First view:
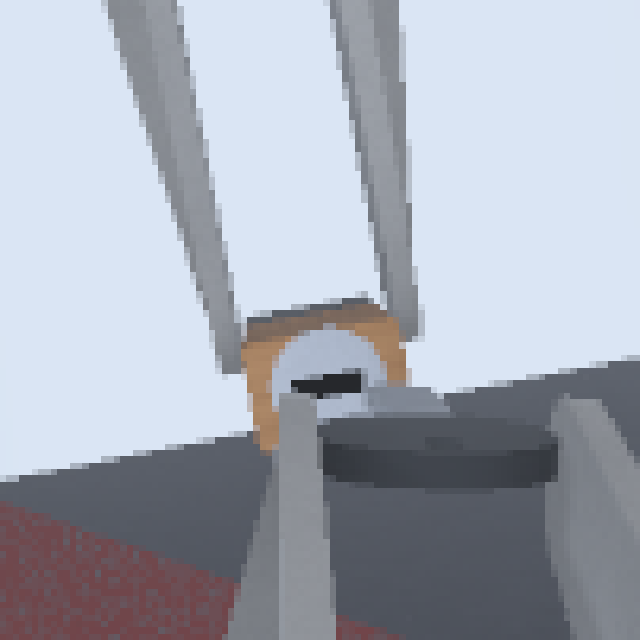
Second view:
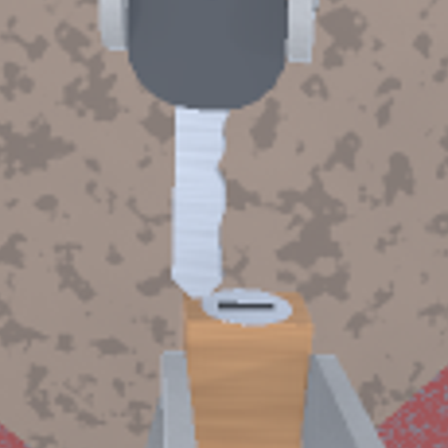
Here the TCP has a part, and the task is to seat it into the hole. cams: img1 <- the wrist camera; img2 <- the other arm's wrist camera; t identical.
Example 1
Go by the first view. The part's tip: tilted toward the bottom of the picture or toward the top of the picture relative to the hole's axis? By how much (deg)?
1° up
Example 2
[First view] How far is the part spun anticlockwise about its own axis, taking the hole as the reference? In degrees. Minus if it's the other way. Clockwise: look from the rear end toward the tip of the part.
-12
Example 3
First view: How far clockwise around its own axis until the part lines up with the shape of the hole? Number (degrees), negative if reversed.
-12
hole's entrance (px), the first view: [329, 385]
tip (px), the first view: [391, 393]
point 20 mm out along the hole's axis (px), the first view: [337, 405]
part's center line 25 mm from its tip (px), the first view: [413, 422]
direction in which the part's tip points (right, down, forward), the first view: [-0.02, -0.17, 0.99]
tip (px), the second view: [199, 294]
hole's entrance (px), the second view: [246, 306]
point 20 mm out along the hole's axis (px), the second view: [254, 188]
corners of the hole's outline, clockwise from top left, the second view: [217, 302], [273, 303], [275, 310], [219, 309]
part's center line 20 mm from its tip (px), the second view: [203, 177]
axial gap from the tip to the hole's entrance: 0.9 mm
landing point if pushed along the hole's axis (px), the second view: [199, 299]
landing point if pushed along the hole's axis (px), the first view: [391, 393]
